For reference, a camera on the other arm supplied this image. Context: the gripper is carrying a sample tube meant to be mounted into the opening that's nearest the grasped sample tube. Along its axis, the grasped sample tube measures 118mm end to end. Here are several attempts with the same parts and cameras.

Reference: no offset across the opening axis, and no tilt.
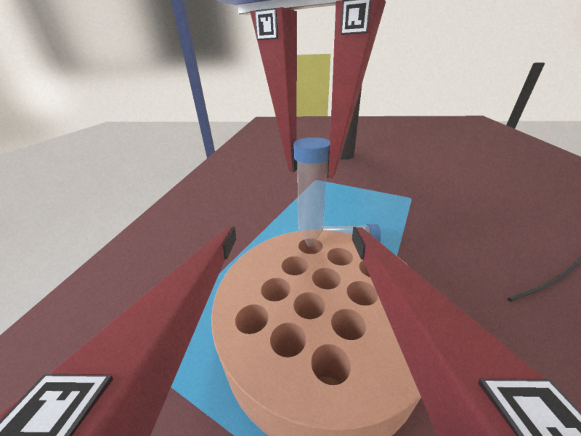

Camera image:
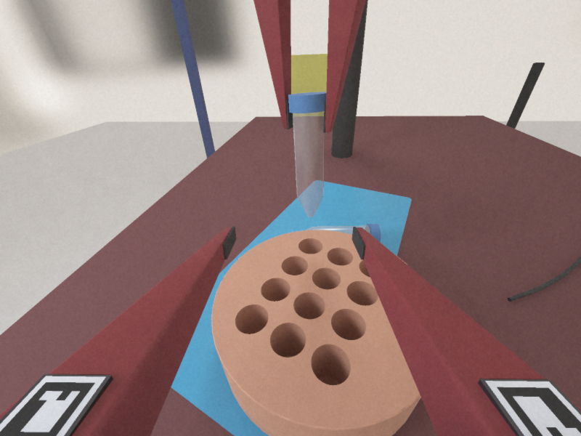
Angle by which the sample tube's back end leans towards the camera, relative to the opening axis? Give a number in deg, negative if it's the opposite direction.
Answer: -4

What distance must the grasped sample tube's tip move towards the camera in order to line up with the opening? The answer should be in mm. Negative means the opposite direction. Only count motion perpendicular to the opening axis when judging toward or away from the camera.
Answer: 2.8

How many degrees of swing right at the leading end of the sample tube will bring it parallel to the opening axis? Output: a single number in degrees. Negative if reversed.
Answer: -2
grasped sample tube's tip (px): (310,215)
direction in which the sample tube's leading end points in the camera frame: [0.06, 0.87, 0.50]

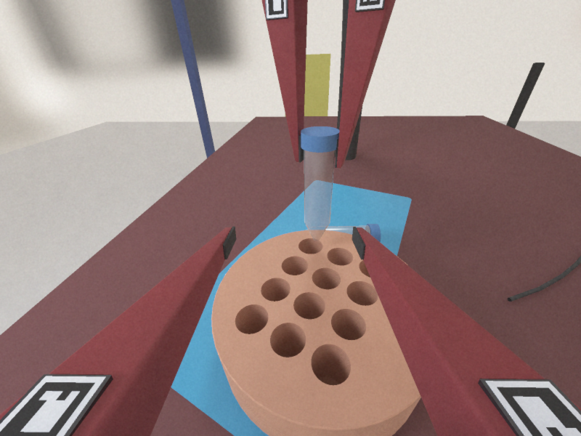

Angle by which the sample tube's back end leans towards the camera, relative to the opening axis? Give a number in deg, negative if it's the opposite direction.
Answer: 0

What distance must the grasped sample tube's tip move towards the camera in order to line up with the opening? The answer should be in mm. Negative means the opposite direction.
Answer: -2.3

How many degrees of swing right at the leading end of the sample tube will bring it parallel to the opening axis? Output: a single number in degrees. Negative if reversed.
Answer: 0
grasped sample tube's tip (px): (316,239)
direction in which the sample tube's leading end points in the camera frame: [0.03, 0.83, 0.56]

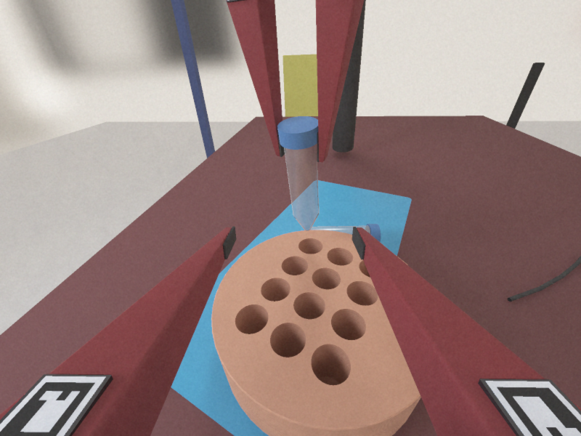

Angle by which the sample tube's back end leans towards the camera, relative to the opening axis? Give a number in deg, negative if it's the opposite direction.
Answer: 9

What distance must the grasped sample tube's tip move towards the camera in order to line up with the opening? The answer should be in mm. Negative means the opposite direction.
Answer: 1.4

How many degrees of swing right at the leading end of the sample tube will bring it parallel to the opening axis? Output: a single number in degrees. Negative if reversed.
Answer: -4
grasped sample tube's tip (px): (307,228)
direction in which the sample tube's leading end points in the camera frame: [0.11, 0.73, 0.67]

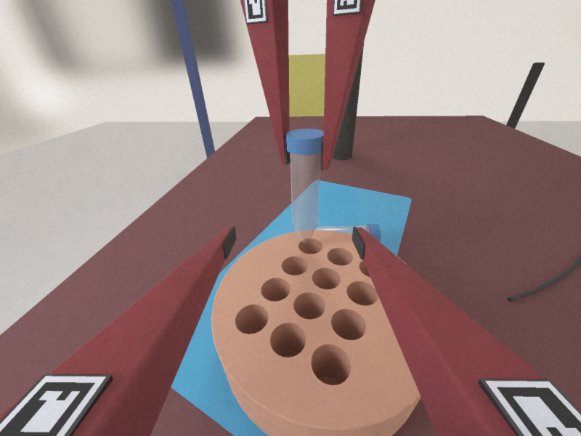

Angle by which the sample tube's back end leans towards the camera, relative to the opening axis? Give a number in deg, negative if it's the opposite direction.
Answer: 0

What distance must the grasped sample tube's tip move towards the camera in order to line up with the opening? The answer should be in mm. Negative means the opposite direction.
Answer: -4.2

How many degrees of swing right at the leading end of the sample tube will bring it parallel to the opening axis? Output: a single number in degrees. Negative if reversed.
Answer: 0
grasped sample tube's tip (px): (305,240)
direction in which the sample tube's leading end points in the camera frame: [0.03, 0.83, 0.56]
